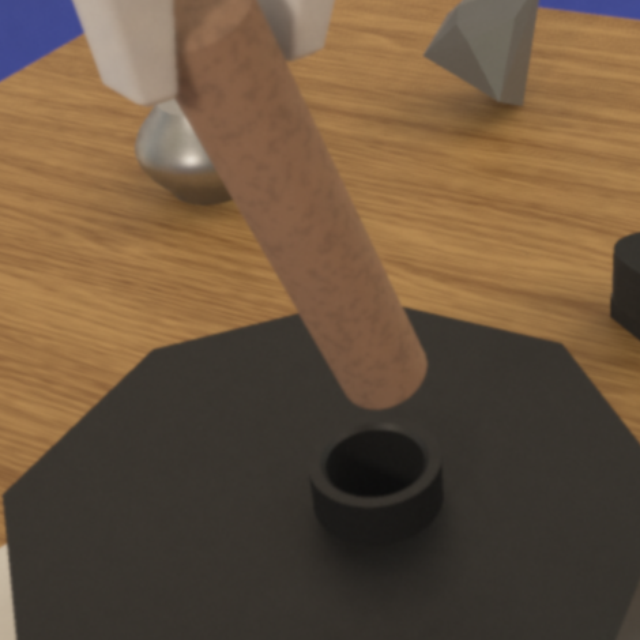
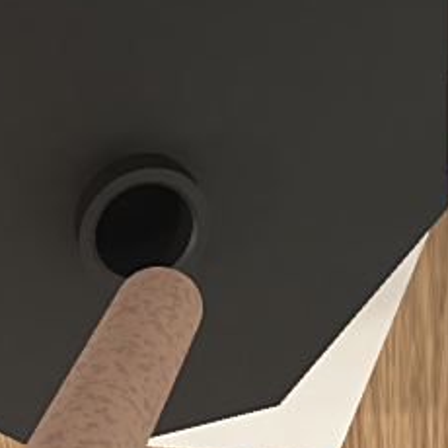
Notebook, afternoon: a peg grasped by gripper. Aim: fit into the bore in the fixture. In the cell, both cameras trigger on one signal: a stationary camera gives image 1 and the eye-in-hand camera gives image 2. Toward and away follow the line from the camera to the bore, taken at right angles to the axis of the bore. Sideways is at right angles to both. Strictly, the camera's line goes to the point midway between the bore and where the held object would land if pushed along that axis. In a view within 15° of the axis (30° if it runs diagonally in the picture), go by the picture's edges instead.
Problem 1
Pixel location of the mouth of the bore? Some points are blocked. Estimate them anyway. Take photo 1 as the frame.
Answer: [374, 458]

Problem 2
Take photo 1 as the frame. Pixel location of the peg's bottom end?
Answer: [386, 375]

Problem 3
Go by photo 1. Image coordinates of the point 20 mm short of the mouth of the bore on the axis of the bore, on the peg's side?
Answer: [367, 383]

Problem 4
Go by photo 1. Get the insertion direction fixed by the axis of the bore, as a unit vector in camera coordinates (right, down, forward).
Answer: [0.05, 0.85, 0.53]

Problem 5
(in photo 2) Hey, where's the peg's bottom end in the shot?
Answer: [159, 305]

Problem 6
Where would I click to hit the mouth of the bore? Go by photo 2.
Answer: [144, 234]

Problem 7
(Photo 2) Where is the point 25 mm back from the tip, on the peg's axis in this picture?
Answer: [131, 361]

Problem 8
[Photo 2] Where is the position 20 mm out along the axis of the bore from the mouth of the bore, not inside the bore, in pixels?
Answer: [159, 270]

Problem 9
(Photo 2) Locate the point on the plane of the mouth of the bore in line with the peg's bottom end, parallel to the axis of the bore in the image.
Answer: [141, 259]

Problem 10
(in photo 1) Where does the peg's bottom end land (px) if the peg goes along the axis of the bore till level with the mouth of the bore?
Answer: [394, 470]

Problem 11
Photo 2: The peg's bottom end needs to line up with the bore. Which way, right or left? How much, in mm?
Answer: right, 2.5 mm

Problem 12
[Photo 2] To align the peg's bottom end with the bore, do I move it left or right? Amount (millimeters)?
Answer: right, 2.5 mm

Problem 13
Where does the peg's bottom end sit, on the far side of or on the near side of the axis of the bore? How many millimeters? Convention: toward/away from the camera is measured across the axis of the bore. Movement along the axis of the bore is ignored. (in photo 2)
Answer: far side, 5.0 mm

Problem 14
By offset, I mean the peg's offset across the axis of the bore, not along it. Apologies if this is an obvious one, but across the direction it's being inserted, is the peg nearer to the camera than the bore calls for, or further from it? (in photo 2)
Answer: further

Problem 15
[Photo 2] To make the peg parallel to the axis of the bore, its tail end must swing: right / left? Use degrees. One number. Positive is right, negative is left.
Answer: 18

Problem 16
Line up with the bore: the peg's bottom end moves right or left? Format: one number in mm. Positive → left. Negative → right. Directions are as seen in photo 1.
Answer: 3.8

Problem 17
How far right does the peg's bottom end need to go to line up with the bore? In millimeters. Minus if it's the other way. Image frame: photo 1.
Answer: -3.8
